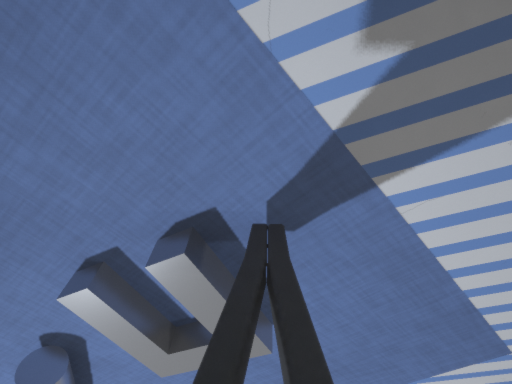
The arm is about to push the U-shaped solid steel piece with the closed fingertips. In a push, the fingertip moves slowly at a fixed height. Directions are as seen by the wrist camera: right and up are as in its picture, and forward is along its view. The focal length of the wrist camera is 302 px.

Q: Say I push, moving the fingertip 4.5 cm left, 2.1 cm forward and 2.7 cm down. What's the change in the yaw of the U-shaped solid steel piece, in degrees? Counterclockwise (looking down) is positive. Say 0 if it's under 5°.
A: 13

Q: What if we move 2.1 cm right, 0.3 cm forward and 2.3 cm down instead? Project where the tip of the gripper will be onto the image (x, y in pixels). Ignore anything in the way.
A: (307, 282)

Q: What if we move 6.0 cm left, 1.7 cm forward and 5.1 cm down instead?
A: (159, 326)
